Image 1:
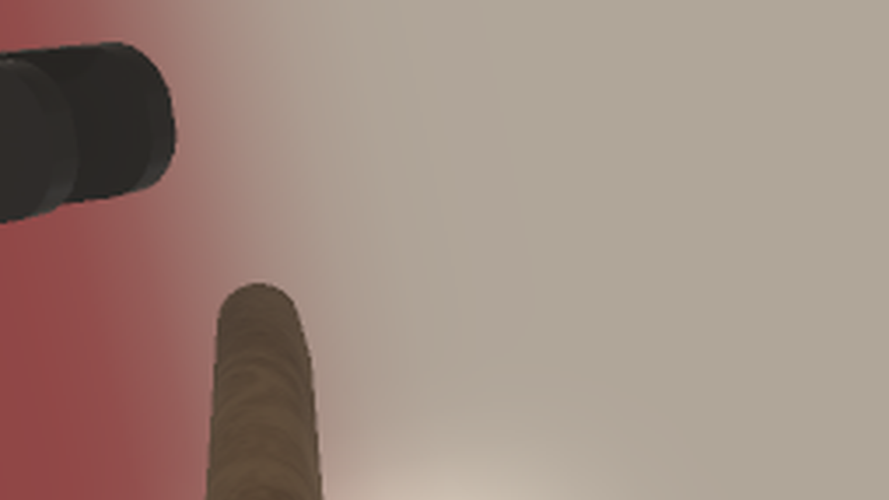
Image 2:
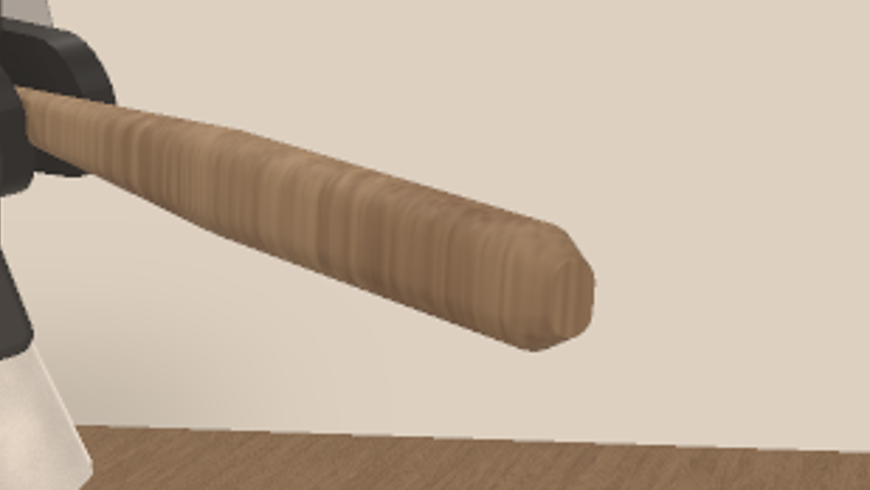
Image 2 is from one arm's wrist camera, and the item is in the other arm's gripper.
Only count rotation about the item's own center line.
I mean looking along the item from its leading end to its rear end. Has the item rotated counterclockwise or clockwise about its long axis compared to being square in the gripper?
clockwise
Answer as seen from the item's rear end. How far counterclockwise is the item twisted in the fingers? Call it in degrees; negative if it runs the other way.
14
